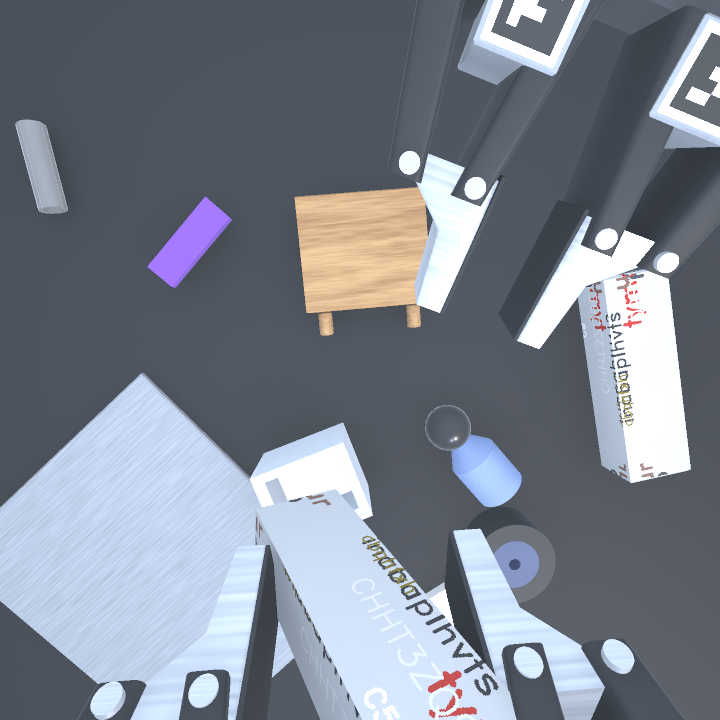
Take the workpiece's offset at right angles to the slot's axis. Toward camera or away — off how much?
1.9 mm toward the camera.
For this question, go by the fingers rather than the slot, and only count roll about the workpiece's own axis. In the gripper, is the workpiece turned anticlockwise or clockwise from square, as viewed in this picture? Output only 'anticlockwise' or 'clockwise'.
clockwise
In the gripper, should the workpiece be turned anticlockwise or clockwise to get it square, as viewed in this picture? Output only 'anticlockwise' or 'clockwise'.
anticlockwise
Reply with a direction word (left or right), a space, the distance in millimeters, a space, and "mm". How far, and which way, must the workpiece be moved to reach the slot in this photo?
right 3.2 mm
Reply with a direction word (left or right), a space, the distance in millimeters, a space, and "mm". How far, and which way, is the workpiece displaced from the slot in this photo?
left 3.2 mm
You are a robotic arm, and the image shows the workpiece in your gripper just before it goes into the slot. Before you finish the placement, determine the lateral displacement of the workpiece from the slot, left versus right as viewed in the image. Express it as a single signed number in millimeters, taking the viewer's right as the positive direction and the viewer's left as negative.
-3.2 mm
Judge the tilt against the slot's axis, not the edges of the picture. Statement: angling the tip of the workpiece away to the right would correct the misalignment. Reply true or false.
true
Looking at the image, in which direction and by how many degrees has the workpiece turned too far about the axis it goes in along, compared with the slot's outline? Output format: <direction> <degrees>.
clockwise 22
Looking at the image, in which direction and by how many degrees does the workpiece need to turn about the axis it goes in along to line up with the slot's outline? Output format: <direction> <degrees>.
counterclockwise 22
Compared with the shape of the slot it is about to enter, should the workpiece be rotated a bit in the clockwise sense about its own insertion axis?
No
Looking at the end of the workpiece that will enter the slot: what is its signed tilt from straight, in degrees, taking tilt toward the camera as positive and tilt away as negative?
5°
